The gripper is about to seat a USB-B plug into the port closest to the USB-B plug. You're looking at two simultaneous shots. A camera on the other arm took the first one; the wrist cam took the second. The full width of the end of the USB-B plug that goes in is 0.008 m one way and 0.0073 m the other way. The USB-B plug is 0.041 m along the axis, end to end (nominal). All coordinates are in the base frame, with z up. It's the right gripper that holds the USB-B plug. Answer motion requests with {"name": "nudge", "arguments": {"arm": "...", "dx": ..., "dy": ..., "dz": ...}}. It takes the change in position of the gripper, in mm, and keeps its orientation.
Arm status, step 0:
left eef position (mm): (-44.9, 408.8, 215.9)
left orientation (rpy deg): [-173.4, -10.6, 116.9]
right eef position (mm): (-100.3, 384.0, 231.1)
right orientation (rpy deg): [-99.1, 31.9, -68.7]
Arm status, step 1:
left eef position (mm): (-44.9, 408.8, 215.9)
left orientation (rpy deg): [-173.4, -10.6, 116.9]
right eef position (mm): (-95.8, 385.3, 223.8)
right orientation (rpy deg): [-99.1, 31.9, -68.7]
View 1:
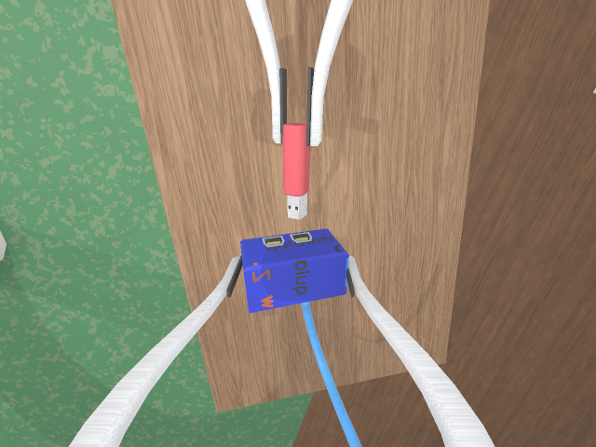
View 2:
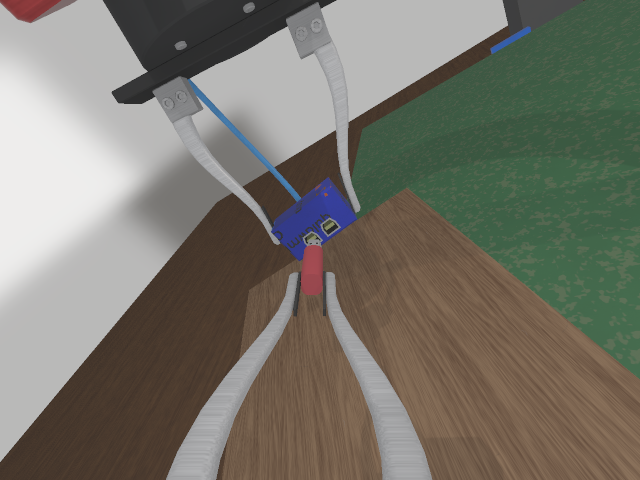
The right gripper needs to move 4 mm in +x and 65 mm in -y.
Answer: {"name": "nudge", "arguments": {"arm": "right", "dx": 4.0, "dy": -65.0, "dz": 0.0}}
